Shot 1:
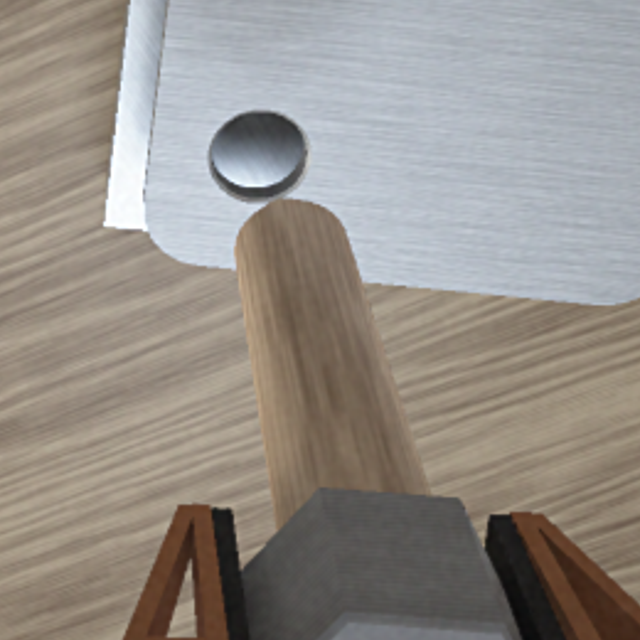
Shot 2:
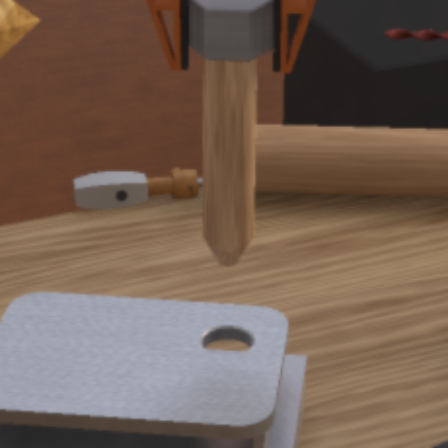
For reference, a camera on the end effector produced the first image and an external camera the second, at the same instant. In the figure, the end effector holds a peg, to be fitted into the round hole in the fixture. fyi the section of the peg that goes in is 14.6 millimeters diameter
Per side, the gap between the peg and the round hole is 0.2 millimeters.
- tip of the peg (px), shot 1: x=283, y=217
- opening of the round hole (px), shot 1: x=259, y=157
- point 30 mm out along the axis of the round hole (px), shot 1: x=282, y=248
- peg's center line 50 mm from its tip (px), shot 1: x=342, y=464
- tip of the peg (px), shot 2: x=227, y=261
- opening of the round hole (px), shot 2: x=227, y=340
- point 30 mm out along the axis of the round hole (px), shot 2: x=228, y=252
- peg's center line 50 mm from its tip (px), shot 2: x=229, y=100
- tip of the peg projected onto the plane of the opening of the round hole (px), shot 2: x=227, y=348
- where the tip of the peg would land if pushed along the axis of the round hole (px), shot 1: x=260, y=130

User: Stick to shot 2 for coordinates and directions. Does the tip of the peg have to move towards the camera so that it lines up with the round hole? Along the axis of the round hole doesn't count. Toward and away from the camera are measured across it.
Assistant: no

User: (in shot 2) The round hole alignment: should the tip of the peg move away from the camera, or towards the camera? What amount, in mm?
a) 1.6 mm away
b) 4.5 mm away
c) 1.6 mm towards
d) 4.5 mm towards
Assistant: b

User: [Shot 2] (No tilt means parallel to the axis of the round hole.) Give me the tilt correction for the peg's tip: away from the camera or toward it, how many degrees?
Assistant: Away from the camera, 1.8°

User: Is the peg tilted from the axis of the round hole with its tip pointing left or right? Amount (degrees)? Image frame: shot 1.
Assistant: right, 0.7 degrees
